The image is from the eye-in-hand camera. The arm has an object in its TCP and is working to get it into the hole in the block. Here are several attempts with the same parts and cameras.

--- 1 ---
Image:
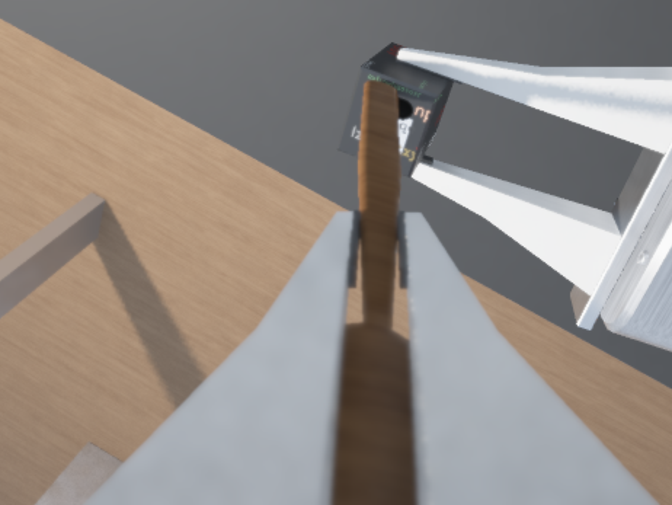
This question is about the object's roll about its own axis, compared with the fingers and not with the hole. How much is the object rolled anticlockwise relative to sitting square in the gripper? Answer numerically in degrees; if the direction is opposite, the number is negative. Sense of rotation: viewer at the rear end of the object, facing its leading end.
-18

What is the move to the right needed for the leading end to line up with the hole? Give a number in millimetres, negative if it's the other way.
+4

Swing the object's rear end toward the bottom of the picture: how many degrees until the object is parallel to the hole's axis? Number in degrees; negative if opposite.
-5

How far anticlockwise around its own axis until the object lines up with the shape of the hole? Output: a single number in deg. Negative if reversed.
+3

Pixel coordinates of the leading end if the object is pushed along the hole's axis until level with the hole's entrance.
(381, 85)

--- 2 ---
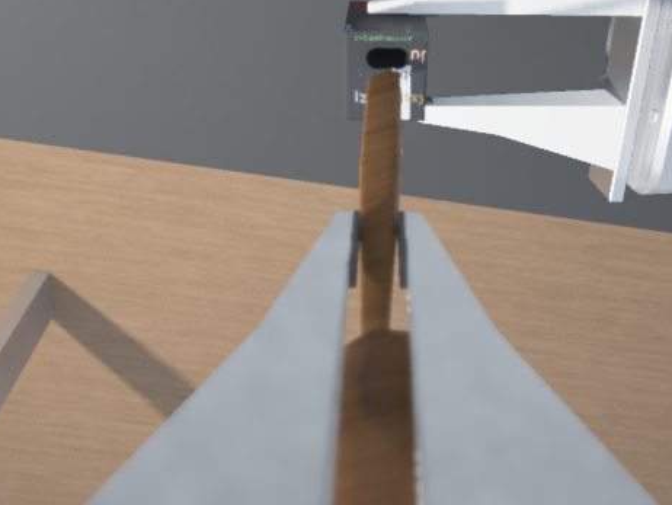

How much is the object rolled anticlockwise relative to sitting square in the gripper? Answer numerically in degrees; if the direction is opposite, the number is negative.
+21

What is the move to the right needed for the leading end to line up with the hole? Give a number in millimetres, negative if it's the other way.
+1

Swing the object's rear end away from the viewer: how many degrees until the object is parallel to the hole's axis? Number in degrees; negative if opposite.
-2

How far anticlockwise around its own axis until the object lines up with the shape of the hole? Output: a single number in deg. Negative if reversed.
-21

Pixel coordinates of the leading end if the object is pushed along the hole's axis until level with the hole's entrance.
(384, 70)

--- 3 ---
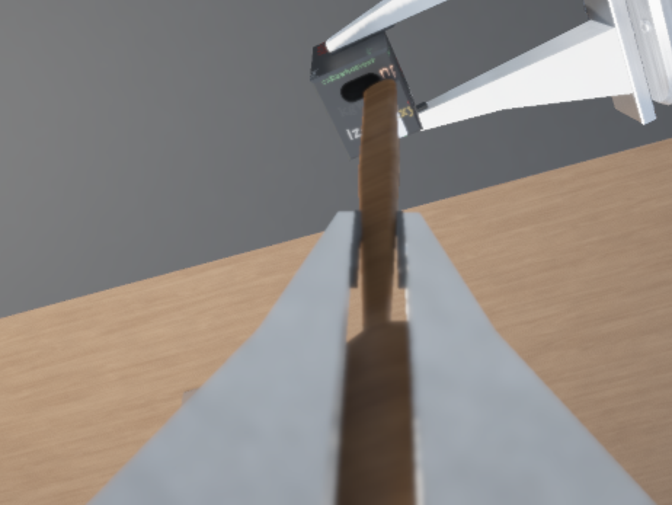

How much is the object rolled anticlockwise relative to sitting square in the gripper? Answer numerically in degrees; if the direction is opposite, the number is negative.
+27

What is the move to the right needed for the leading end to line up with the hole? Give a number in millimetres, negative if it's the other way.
-6

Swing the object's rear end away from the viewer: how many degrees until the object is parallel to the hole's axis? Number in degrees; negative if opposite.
-1

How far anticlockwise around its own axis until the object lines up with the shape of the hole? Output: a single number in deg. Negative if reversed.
-4

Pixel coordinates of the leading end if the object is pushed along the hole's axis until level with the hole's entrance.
(380, 85)

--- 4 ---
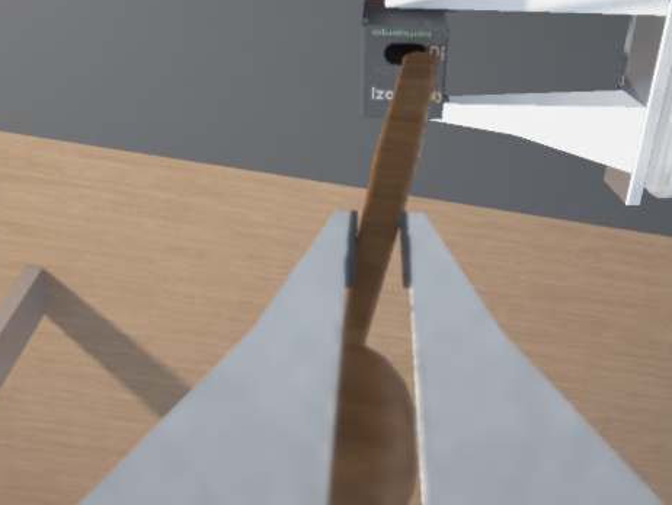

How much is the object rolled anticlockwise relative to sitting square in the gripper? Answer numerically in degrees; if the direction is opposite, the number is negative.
+1

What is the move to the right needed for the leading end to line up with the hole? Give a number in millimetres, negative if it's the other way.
-5

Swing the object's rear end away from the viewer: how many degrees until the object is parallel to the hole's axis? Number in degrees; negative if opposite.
-6

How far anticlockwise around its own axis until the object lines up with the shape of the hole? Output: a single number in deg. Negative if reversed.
-1

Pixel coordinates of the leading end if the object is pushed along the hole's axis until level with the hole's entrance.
(422, 55)
